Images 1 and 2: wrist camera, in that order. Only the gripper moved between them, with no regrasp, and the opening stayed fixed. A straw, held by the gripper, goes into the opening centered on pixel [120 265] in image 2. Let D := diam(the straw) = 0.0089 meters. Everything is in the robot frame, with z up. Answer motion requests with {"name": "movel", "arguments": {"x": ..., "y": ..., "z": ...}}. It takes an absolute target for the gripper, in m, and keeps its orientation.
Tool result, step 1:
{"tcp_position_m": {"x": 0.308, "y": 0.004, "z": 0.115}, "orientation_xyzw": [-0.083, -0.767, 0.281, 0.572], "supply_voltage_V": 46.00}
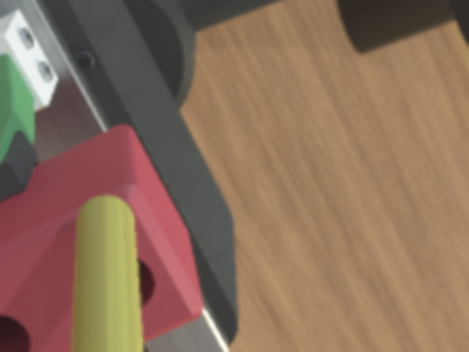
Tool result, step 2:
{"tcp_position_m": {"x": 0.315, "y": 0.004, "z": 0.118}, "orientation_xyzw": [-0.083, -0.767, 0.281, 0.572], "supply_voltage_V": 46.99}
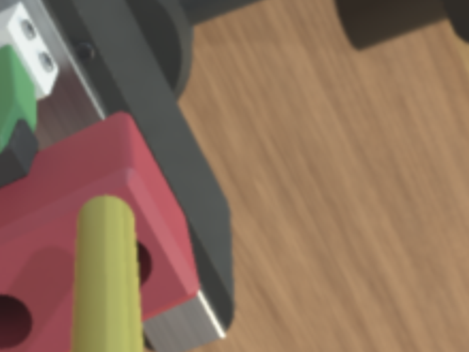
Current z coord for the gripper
0.118 m

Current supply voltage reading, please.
46.99 V

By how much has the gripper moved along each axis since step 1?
{"x": 0.007, "y": 0.000, "z": 0.003}
